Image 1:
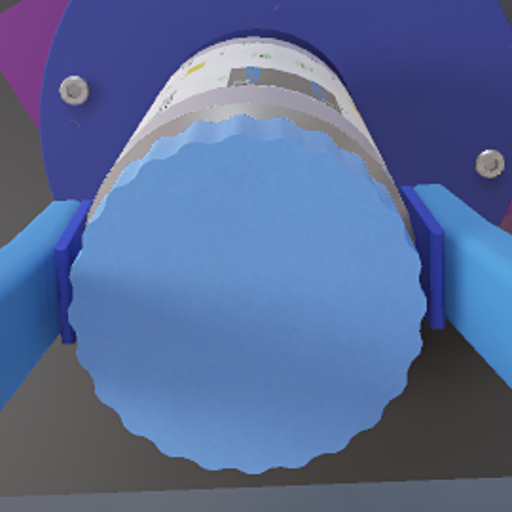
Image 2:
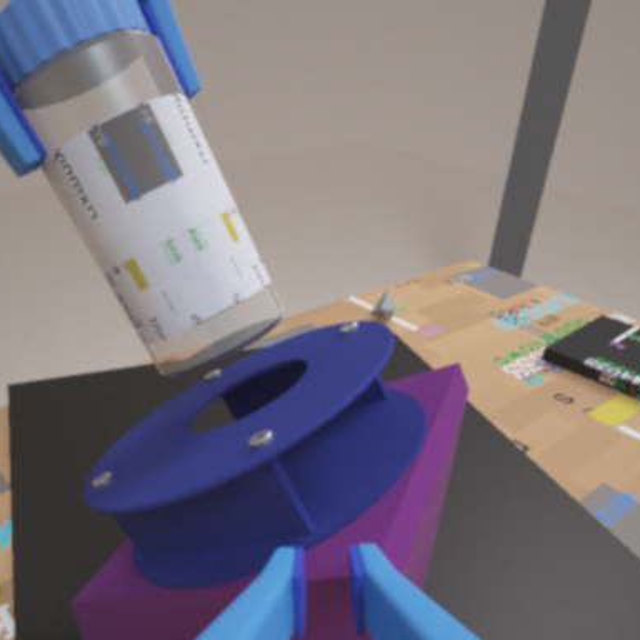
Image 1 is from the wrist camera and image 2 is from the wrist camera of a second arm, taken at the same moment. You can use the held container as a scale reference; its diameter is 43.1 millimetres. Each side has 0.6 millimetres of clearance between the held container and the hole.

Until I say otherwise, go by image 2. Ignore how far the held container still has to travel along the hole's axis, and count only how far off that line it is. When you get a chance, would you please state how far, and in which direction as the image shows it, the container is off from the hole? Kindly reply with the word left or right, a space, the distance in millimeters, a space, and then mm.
right 1.1 mm
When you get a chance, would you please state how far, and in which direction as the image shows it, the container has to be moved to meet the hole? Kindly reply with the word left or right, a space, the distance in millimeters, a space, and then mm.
left 1.1 mm
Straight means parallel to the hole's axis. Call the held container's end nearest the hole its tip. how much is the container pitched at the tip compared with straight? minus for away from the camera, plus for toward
+2°
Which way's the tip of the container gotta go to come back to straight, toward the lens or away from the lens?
Away
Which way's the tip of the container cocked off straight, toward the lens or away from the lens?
Toward
